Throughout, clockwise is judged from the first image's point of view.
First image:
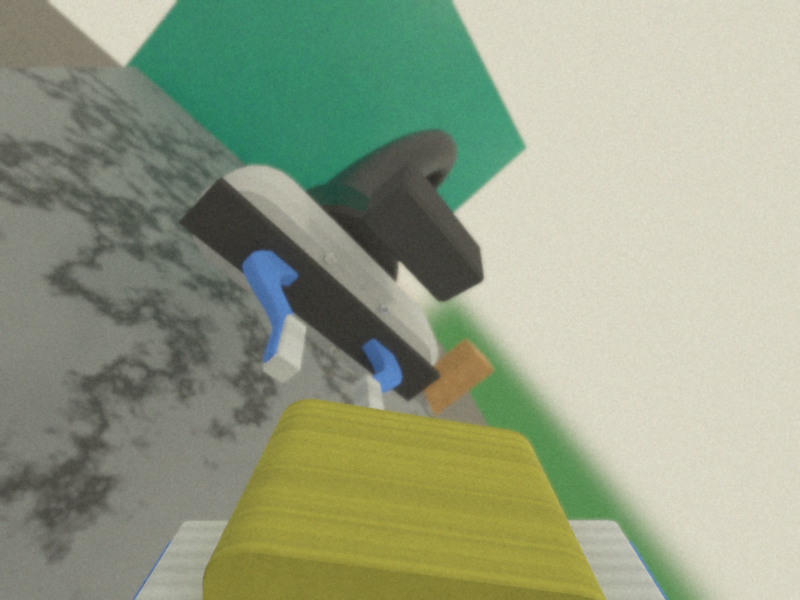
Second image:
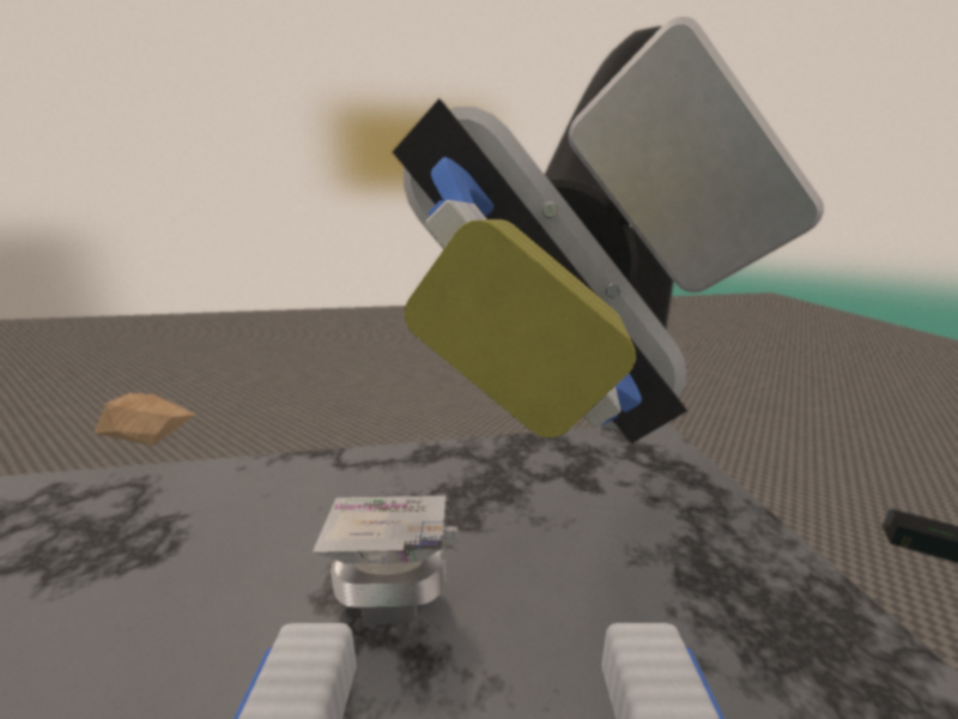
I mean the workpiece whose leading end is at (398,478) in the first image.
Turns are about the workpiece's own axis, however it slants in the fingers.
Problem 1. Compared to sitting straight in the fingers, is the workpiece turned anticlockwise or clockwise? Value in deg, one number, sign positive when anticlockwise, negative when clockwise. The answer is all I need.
-11

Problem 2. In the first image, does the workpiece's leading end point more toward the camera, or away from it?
away

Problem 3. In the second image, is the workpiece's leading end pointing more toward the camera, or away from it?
toward

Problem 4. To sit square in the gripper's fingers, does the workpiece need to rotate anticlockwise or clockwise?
anticlockwise
